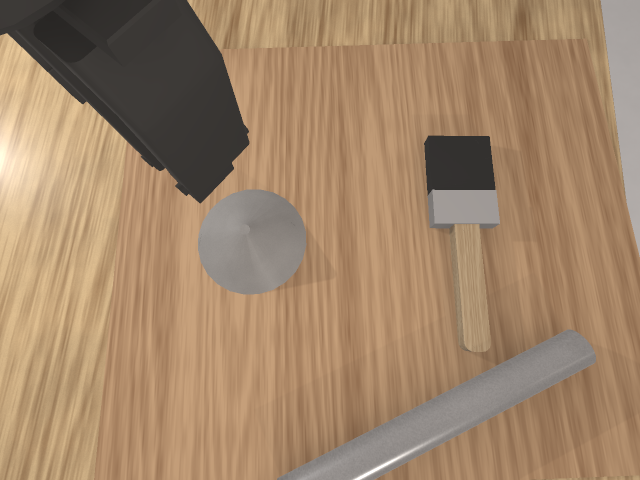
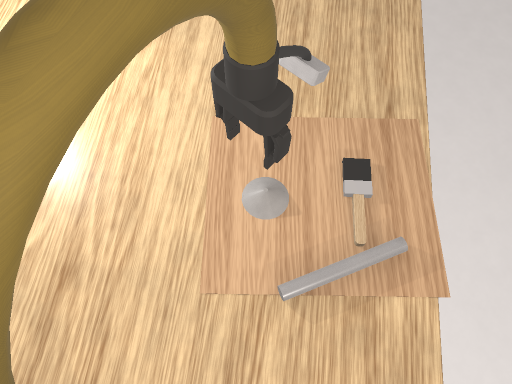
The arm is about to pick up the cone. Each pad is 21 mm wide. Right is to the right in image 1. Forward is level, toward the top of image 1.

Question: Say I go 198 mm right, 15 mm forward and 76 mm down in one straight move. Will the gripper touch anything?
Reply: No.
